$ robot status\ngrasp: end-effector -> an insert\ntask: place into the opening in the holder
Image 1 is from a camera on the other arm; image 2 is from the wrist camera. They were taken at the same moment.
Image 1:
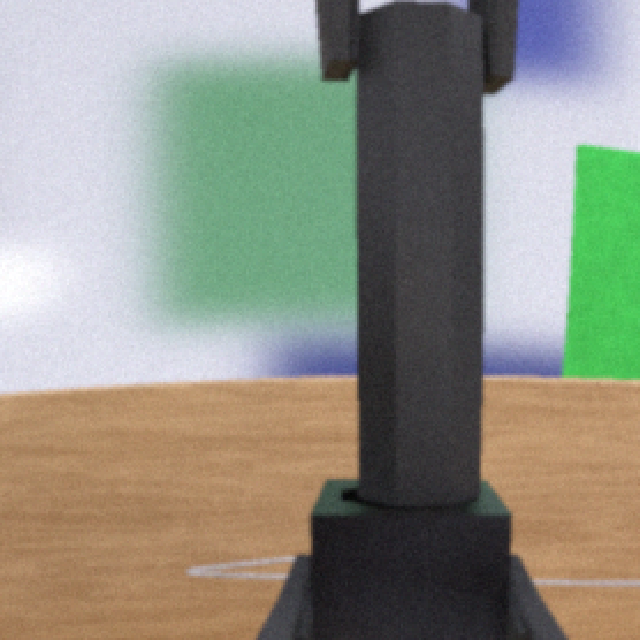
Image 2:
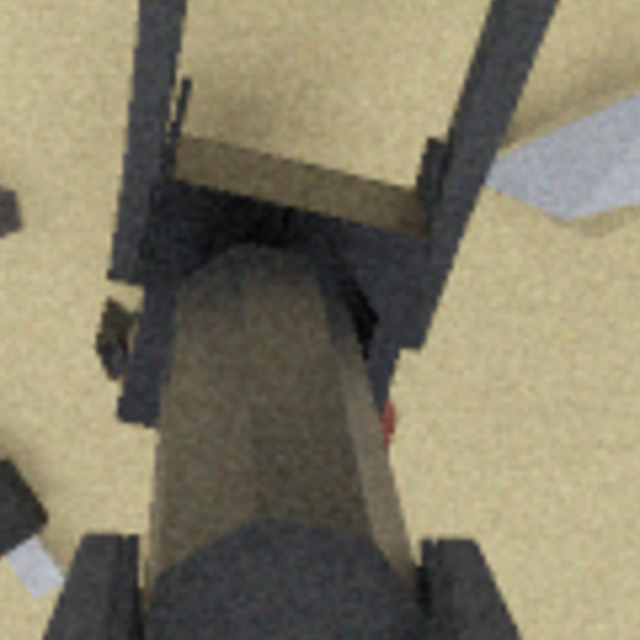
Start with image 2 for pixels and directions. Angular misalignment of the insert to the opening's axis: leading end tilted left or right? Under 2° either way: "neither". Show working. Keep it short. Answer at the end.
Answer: Leading end at (257,331)
50 mm back along its center line: (266,438)
If it were straight, that would be at (261,453)
The difference has a component of 5.9 px right
At about 7.46 px/mm, that's 5.9 / 7.46 = 0.8 mm
Its tail end leans asin(0.8 / 50) = 1° that way, so its leading end points left
Answer: neither

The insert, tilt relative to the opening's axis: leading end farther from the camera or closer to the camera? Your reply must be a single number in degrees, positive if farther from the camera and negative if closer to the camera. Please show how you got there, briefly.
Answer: Leading end at (257,331)
50 mm back along its center line: (266,438)
If it were straight, that would be at (261,453)
The difference has a component of 15.1 px closer to the camera
At about 6.8 px/mm, that's 15.1 / 6.8 = 2.2 mm
Its tail end leans asin(2.2 / 50) = 3° that way, so its leading end points farther from the camera
Answer: 3

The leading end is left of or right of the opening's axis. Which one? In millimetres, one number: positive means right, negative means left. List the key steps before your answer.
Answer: Leading end at (257,331), opening at (271,332)
Gap along the axis ≈ 0.8 mm
Pushed straight in, it lands at (257,329)
Its miss has a component of 13.3 px left
Scale that way ≈ 6.19 px/mm
Offset = 13.3 / 6.19 = 2.1 mm
Answer: -2.1
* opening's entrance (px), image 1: (408,494)
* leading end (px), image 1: (418,491)
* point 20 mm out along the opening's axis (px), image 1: (409,410)
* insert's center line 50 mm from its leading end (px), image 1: (418,277)
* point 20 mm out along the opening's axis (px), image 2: (273,375)
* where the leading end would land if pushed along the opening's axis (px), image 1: (418,494)

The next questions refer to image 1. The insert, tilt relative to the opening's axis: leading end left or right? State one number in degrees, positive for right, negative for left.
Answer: 0

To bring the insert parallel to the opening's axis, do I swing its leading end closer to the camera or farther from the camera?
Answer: closer

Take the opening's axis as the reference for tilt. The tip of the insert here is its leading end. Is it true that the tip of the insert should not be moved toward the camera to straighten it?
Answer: No
